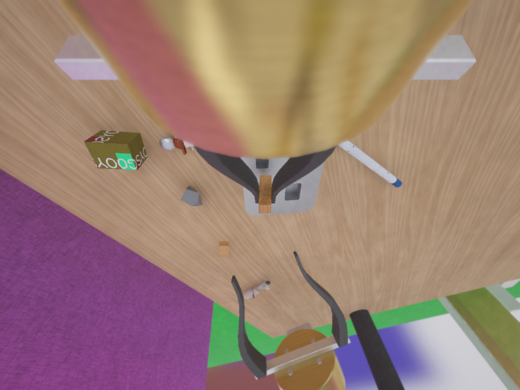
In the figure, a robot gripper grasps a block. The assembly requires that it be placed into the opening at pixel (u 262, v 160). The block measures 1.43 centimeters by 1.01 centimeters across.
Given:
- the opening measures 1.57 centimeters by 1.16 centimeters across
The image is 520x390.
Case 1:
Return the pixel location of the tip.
(265, 179)
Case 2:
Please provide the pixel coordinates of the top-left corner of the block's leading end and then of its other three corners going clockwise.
(260, 174), (270, 175), (270, 183), (260, 183)
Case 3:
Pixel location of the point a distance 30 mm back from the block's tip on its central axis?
(264, 209)
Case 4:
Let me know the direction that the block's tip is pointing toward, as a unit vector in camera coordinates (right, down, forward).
[0.02, -0.86, 0.51]
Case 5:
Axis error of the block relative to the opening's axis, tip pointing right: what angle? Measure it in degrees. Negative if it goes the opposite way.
+10
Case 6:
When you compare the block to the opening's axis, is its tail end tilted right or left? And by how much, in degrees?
Left, 10°
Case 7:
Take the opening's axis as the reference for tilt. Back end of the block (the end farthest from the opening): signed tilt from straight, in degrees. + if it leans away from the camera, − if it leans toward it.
18°
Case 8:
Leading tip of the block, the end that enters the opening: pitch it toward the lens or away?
Away
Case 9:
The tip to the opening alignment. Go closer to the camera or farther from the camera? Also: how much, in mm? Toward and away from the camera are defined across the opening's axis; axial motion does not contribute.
Closer, 13.0 mm
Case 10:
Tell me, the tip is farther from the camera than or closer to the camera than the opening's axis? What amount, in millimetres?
Farther, 13.0 mm
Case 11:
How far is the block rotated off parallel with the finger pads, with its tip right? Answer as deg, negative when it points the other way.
+1
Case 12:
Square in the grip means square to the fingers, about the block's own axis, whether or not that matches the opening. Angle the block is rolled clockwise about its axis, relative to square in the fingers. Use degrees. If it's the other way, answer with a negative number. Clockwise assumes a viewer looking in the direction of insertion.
+1
